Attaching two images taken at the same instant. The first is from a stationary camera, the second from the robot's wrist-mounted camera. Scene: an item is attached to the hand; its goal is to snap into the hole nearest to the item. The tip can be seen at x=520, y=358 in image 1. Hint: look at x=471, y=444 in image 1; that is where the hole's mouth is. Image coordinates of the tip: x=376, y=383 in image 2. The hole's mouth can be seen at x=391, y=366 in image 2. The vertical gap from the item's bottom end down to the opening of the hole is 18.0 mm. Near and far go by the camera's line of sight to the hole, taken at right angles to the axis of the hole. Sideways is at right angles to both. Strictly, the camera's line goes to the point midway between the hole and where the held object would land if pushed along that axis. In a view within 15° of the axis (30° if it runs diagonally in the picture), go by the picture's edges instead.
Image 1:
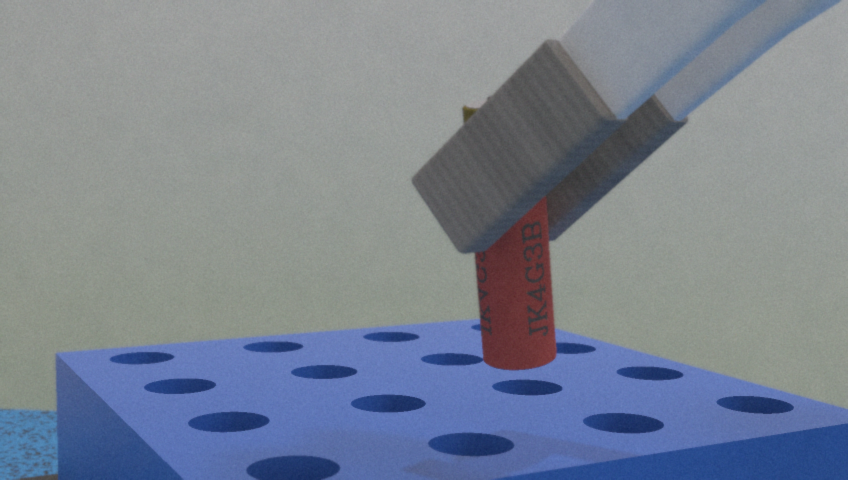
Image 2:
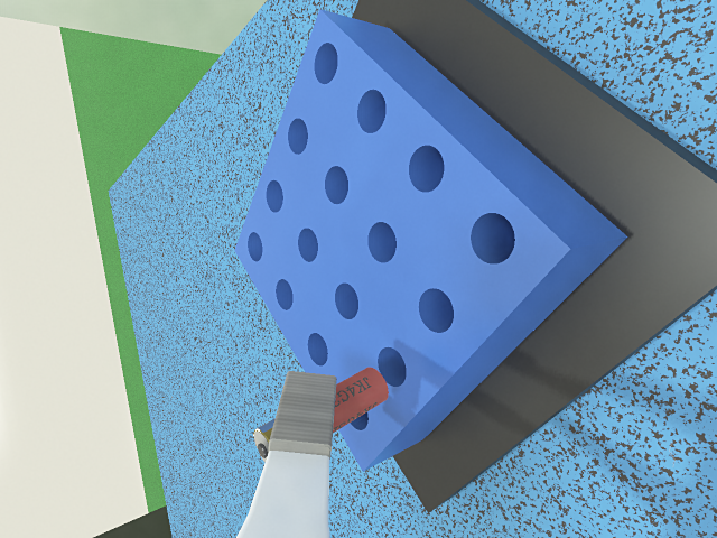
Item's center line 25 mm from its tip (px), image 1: x=510, y=234
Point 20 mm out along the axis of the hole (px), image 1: x=472, y=344
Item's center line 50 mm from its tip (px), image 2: x=264, y=449
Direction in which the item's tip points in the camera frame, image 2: [0.76, -0.29, 0.58]
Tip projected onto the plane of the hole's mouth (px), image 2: x=408, y=371
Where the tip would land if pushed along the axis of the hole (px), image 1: x=518, y=448
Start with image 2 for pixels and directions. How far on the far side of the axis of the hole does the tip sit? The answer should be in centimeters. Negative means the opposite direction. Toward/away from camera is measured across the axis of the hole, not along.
-0.87
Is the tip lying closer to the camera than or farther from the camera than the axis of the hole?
Closer
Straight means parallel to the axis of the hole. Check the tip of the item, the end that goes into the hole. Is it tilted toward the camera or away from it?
Toward the camera
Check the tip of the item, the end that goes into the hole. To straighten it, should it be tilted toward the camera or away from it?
Away from it
